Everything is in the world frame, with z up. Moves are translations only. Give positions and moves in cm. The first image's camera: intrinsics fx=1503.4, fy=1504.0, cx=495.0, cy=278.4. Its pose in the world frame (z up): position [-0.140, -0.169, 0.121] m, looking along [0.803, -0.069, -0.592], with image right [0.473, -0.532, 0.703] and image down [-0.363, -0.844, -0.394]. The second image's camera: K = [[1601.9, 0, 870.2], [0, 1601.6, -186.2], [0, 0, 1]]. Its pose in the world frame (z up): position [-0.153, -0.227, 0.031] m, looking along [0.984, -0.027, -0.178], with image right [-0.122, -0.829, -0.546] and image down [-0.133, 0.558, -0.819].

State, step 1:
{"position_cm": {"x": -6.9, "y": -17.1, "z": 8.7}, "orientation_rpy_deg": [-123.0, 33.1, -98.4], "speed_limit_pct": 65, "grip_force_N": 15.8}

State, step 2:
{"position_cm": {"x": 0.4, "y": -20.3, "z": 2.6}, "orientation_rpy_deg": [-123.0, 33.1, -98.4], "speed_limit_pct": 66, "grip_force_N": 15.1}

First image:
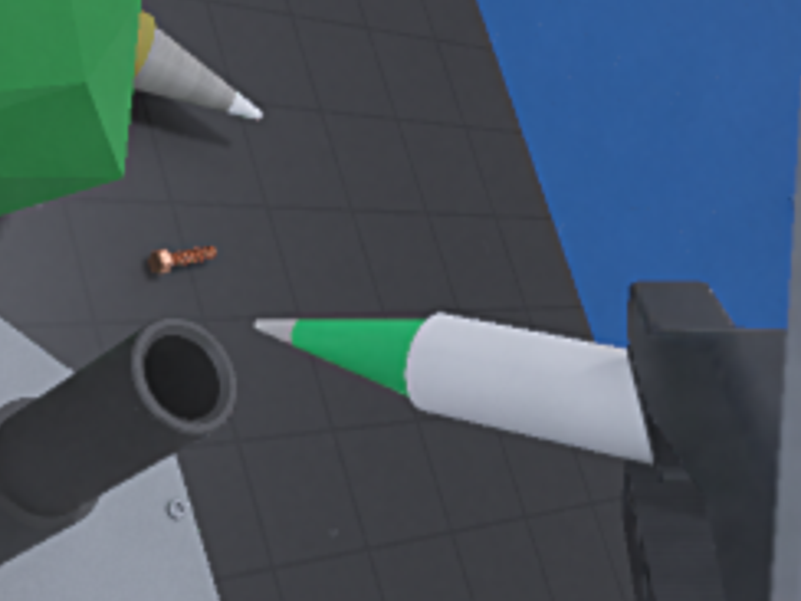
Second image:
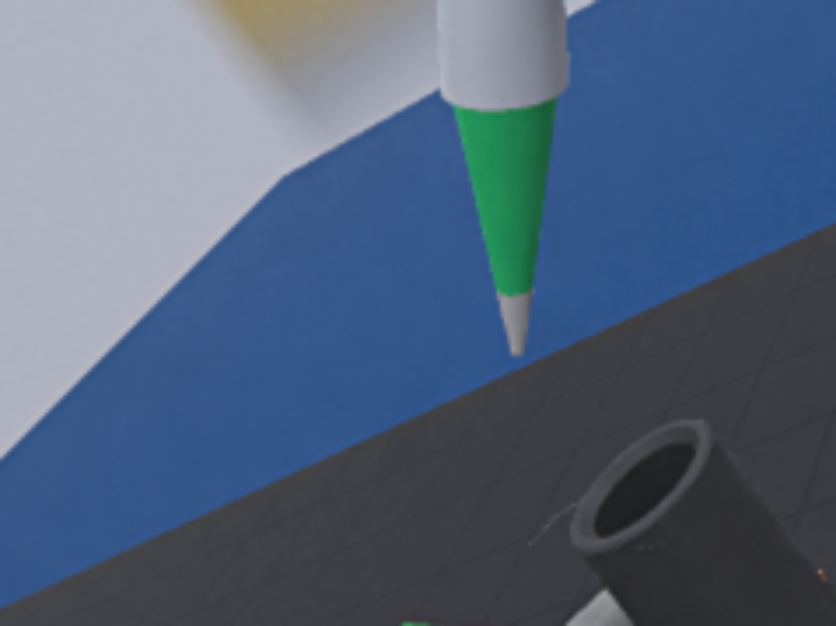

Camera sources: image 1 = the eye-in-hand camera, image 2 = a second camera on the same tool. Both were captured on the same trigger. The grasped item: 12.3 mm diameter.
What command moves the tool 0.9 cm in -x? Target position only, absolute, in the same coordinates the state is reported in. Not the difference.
{"x": -0.5, "y": -20.3, "z": 2.6}
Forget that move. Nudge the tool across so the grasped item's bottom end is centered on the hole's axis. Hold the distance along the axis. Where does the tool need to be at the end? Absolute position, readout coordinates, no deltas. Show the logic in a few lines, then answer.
Now at {"x": 0.4, "y": -20.3, "z": 2.6}
Move by {"x": 0.3, "y": -0.1, "z": 0.0}
x: 0.4 + 0.3 = 0.7
y: -20.3 - 0.1 = -20.4
z: 2.6 + 0.0 = 2.6
Answer: {"x": 0.7, "y": -20.4, "z": 2.6}
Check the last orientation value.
[-123.0, 33.1, -98.4]
